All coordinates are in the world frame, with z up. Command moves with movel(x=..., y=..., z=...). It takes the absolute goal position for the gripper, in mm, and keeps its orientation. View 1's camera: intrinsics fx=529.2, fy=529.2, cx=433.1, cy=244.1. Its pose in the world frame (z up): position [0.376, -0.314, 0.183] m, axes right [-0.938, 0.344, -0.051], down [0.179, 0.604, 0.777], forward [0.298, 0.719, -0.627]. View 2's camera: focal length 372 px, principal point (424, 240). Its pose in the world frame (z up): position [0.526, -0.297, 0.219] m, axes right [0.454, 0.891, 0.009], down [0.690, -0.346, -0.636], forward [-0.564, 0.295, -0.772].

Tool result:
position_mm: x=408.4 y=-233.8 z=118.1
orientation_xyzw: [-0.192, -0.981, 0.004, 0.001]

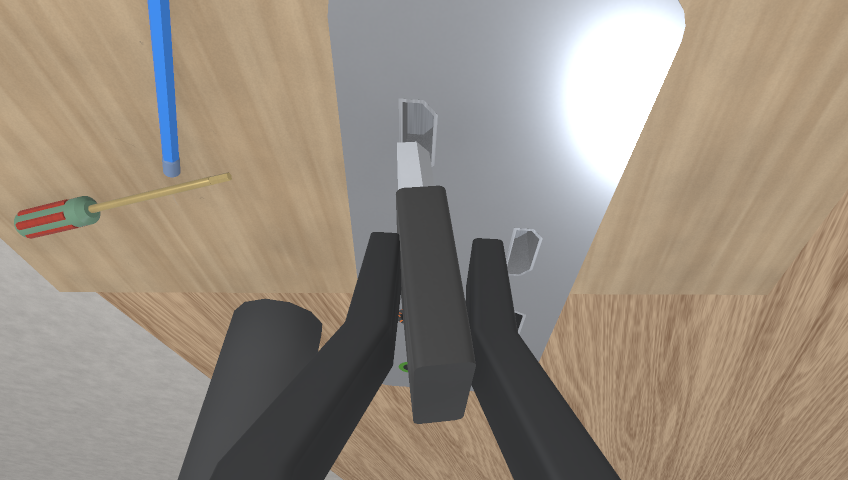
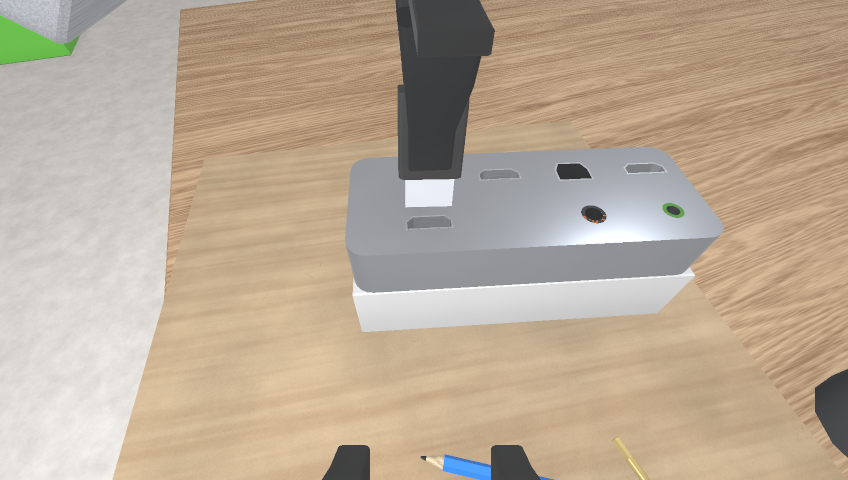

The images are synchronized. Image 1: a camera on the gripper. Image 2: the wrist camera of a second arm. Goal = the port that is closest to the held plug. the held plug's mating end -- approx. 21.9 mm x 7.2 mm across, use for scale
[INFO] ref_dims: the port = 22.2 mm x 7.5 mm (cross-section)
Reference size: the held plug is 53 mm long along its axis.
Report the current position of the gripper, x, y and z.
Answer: x=408.4 y=-233.8 z=118.1

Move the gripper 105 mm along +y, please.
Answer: movel(x=408.4, y=-128.8, z=118.1)

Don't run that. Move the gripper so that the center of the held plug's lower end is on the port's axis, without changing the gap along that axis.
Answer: movel(x=408.6, y=-233.0, z=118.1)
